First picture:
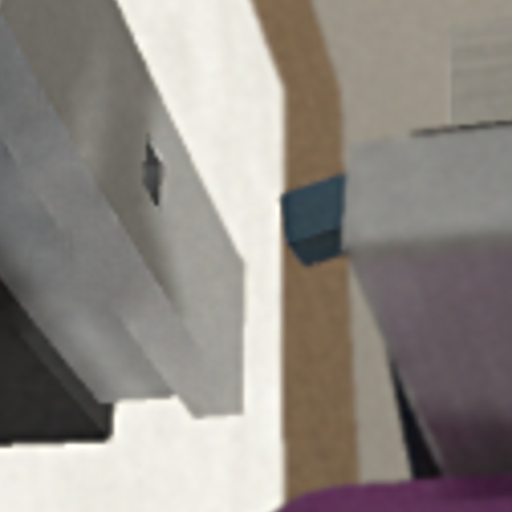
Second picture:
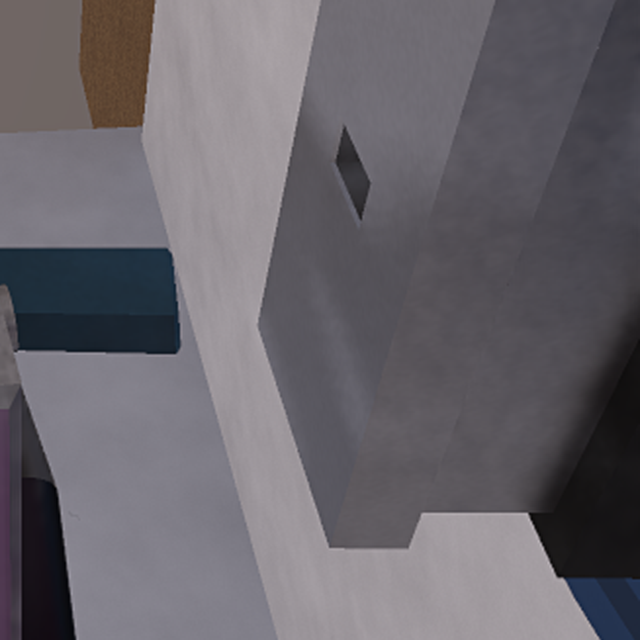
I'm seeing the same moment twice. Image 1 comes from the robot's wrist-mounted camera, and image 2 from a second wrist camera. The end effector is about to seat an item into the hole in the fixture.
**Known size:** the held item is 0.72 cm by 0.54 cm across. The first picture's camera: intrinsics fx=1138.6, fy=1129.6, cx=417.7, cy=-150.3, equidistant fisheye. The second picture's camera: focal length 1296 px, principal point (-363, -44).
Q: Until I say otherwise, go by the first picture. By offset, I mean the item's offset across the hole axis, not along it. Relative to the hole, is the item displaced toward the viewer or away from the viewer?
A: Toward the viewer
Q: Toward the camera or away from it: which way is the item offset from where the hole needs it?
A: Toward
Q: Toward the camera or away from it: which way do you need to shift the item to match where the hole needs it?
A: Away
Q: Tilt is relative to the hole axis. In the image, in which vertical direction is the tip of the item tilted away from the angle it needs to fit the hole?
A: Down
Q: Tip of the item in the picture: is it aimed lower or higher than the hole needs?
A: lower
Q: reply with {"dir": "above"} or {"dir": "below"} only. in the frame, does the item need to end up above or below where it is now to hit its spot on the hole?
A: {"dir": "above"}
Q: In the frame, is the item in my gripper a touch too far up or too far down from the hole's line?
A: down
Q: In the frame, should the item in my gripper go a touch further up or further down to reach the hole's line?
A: up
